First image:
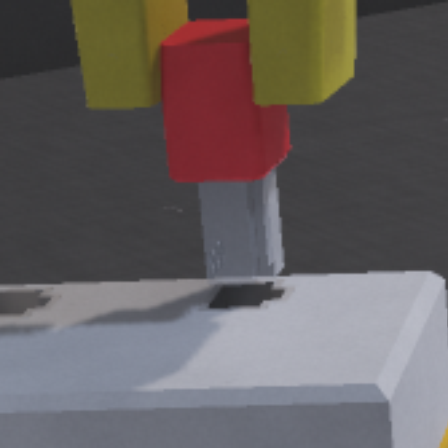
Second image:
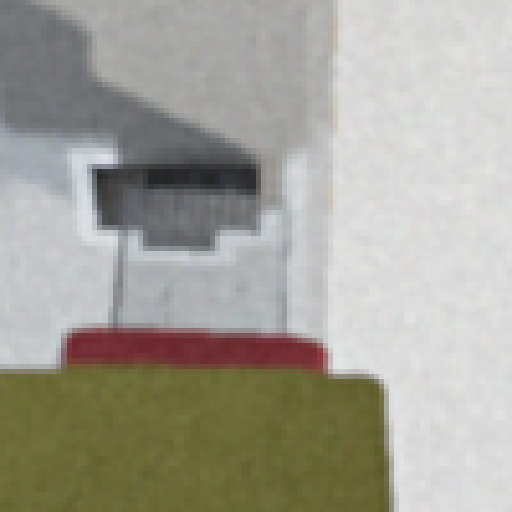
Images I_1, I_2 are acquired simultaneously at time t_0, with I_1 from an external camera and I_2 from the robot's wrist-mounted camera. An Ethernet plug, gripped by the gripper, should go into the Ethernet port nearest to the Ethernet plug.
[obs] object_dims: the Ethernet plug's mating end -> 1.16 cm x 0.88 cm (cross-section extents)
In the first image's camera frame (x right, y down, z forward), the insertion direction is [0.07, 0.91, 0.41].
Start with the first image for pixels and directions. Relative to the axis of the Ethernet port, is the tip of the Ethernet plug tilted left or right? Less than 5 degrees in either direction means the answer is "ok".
ok
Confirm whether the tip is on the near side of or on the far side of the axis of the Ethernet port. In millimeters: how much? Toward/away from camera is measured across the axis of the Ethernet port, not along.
2.3 mm to the far side
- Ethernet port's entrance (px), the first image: (241, 295)
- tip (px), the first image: (241, 274)
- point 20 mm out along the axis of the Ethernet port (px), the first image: (227, 151)
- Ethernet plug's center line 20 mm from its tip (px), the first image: (227, 130)
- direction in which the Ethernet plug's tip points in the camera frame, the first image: [0.07, 0.91, 0.41]
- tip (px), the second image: (205, 220)
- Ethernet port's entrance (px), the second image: (176, 198)
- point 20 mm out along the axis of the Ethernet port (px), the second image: (158, 420)
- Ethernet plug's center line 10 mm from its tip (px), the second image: (198, 329)
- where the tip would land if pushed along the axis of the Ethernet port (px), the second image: (207, 196)
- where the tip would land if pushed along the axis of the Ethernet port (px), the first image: (243, 291)
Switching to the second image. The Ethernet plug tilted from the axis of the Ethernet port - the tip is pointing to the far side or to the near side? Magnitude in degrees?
0 degrees
